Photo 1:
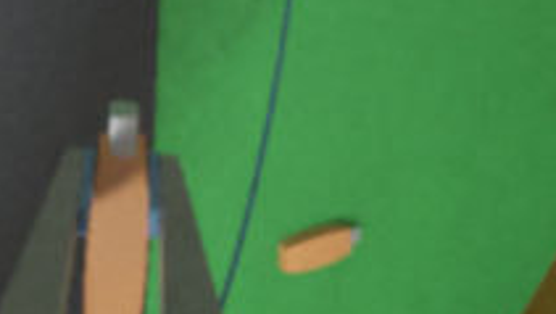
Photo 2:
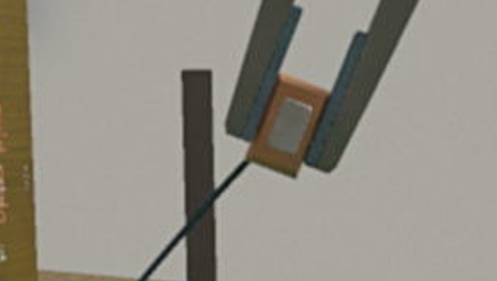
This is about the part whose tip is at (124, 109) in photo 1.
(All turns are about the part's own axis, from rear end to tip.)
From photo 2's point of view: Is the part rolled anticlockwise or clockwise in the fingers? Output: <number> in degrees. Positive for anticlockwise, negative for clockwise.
0.5

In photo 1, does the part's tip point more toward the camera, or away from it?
toward
